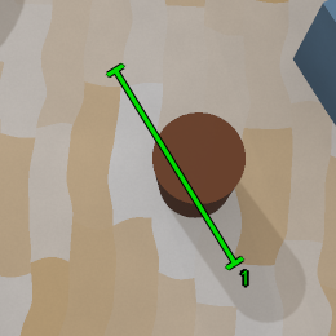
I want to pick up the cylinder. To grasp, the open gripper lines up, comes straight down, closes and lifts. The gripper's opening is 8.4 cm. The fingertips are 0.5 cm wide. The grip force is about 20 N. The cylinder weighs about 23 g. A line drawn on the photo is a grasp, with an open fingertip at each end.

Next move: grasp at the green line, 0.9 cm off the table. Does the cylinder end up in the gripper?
Yes.
